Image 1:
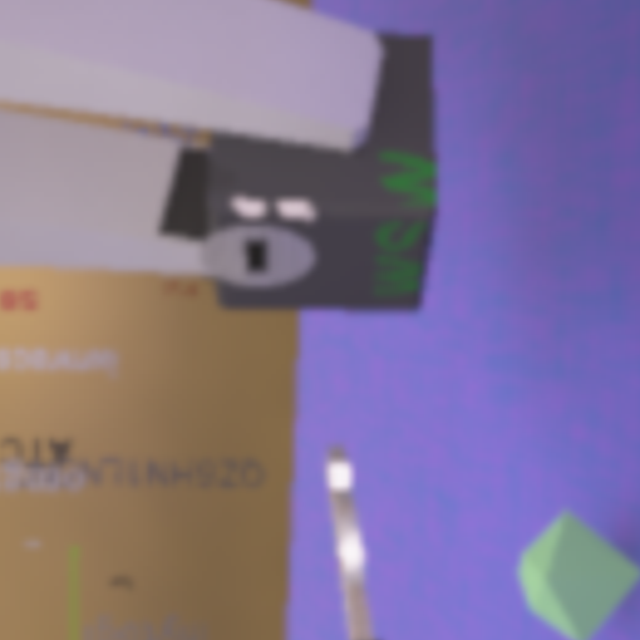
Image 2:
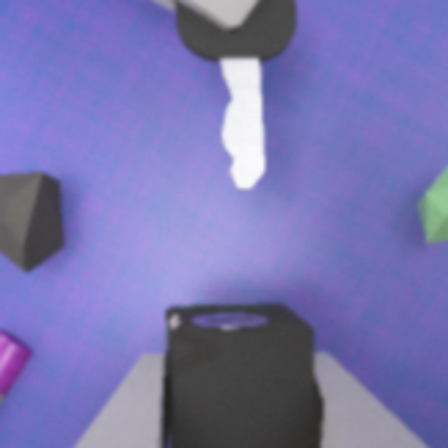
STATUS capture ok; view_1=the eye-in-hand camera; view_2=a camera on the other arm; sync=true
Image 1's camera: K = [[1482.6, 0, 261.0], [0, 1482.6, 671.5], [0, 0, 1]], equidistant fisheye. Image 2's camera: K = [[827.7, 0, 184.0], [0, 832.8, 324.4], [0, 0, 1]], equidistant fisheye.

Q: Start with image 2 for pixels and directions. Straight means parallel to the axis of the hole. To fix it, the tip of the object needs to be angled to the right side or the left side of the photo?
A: It needs to be angled to the left side.
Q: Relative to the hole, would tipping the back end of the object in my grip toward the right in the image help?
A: Yes
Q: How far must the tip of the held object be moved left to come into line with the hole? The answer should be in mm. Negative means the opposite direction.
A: 2.5
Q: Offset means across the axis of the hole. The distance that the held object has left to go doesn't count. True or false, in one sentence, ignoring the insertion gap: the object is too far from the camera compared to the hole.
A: True, it is too far from the camera.
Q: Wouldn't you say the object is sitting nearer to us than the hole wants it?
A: No
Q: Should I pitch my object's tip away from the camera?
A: Yes.
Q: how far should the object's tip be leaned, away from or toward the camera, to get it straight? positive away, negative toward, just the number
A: +7.6°
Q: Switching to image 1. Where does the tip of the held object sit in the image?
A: (335, 449)
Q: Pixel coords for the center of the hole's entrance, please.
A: (256, 256)
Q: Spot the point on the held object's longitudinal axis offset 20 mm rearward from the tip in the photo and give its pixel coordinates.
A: (358, 619)
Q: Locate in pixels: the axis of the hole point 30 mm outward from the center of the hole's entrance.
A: (248, 497)
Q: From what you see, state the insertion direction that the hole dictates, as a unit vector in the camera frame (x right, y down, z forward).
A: [0.03, -0.97, 0.26]
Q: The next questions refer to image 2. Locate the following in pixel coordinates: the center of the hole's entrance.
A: (230, 320)
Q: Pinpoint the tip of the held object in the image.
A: (243, 188)
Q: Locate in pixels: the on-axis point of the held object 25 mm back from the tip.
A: (238, 54)
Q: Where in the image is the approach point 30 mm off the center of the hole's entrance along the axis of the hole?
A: (228, 144)
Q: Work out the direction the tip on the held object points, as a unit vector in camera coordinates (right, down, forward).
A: [0.03, 1.00, 0.04]
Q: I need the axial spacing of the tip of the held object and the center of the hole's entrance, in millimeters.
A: 22.5 mm
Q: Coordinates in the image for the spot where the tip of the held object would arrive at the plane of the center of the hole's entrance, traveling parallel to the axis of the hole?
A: (244, 311)
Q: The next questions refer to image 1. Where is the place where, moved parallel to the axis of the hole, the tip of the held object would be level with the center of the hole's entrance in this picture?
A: (336, 274)
